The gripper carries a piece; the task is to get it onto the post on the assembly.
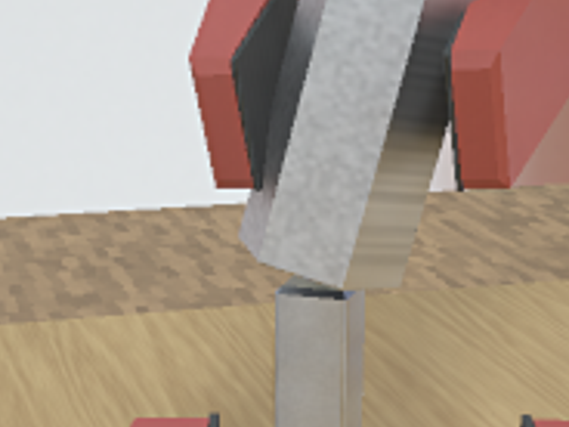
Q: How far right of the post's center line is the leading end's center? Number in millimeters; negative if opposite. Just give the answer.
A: 0
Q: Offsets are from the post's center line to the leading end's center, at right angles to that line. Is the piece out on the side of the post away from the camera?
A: No
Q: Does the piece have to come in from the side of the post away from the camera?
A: No
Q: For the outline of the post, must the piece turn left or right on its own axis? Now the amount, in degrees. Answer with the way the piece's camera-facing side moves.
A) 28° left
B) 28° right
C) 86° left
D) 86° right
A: B
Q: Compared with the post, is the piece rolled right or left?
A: left
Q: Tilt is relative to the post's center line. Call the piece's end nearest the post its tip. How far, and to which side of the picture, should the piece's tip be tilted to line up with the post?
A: 14° to the right
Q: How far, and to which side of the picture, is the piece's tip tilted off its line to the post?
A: 14° to the left
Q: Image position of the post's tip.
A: (321, 280)
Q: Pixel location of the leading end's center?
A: (317, 264)
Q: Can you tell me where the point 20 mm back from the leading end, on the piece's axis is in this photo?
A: (362, 103)
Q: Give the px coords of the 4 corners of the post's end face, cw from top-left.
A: (281, 285), (300, 269), (360, 274), (343, 291)
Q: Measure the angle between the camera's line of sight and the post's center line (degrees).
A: 74
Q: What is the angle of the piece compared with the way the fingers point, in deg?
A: 67
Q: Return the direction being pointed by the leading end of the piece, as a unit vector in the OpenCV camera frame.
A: [-0.25, 0.91, 0.33]
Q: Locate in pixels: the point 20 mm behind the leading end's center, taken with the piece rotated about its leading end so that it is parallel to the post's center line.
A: (320, 98)
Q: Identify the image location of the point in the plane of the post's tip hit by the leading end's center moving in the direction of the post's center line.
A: (317, 291)
